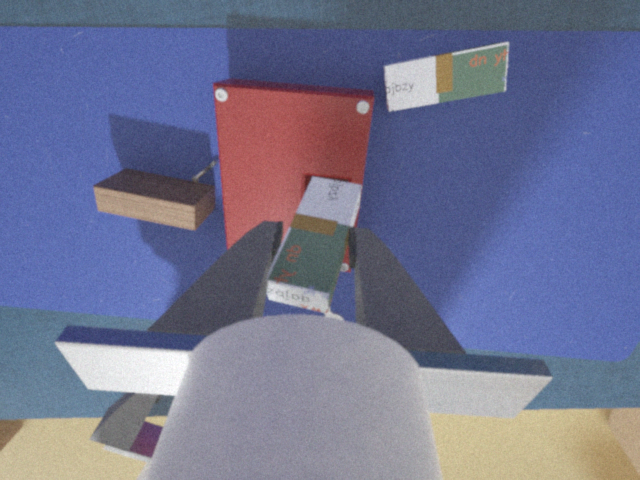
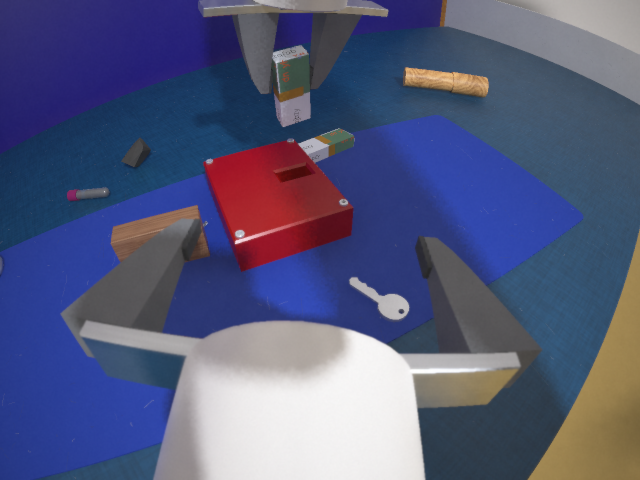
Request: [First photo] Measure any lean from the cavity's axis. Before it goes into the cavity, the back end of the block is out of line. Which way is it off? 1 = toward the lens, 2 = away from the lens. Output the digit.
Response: 2

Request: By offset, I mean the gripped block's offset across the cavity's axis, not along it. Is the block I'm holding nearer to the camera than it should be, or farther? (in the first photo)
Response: It's nearer than it should be.

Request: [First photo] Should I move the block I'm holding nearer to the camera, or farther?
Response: I should move it farther.

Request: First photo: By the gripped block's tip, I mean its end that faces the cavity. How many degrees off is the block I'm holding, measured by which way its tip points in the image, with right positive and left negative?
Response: 5°

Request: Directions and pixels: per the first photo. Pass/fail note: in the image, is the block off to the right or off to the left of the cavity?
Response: Off to the right
